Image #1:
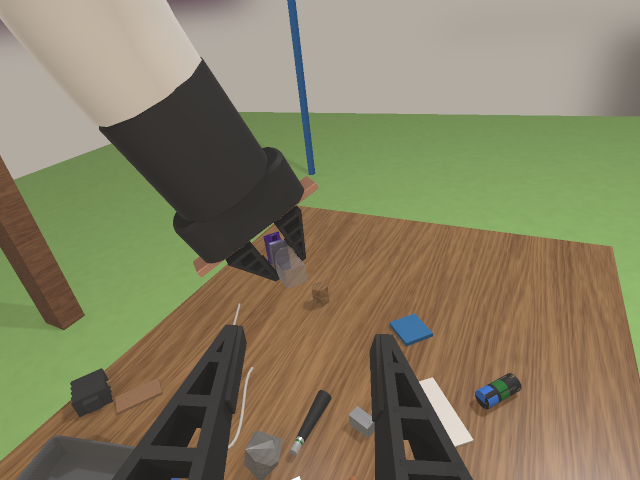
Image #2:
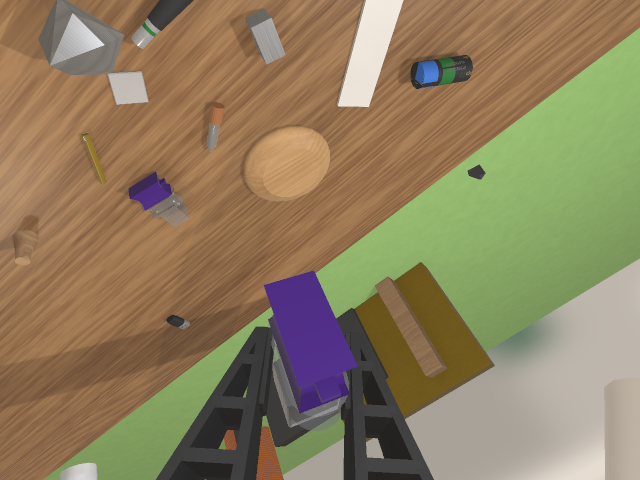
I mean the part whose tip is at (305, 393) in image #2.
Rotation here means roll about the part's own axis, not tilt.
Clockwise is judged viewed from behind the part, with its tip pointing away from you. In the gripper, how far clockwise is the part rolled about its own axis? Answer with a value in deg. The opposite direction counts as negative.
-23.4

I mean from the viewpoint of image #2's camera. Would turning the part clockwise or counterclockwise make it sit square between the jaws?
Clockwise

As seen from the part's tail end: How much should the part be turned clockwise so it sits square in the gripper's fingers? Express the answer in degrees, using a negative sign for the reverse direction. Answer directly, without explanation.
23.4

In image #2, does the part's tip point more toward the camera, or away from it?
Away
